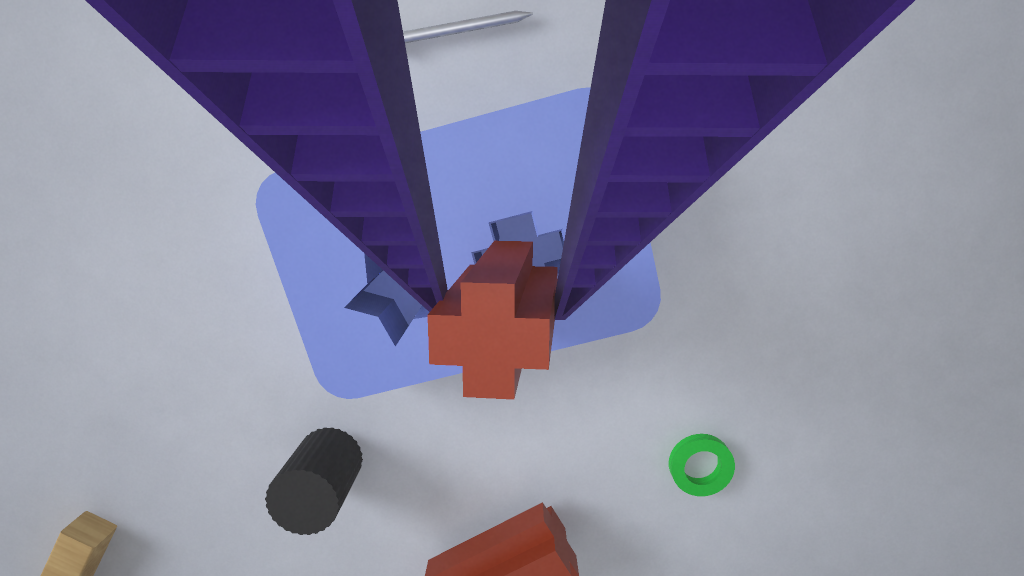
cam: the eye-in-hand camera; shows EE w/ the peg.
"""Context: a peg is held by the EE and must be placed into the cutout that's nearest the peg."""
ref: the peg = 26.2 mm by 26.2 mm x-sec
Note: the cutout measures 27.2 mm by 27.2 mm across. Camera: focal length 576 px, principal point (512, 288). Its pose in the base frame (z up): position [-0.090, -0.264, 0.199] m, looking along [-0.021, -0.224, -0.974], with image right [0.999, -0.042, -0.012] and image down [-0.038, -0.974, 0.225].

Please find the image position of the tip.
(513, 284)

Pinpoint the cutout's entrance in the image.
(522, 262)

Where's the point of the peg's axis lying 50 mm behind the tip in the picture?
(488, 341)

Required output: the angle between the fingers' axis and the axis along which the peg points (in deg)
39 degrees

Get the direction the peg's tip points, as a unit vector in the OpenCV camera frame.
[0.11, -0.25, 0.96]

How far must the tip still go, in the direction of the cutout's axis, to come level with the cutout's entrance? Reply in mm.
Unclear from nearly end-on: roughly 0 to 13 mm. A side view would help.

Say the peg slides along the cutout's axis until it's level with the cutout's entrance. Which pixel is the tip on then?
(513, 282)

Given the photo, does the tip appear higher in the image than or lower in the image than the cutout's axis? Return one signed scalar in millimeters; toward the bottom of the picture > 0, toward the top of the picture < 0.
6.1

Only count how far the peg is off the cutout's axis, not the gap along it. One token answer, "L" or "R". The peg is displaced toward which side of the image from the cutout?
L

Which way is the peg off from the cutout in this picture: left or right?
left

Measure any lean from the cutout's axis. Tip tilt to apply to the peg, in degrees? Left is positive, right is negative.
+6°

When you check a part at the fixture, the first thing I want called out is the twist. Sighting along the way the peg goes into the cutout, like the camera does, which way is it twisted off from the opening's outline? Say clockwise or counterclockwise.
clockwise

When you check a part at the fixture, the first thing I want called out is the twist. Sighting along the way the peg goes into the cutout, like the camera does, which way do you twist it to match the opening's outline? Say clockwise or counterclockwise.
counterclockwise

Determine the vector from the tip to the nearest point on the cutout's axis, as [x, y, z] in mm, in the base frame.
[3.0, 6.0, 0.0]

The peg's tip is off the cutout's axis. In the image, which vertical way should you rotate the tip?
Down

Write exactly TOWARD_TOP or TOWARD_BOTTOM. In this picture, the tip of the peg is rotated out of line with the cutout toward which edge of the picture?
TOWARD_TOP

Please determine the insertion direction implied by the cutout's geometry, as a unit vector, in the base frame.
[0.00, 0.00, -1.00]

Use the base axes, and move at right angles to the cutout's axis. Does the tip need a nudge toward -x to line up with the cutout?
No
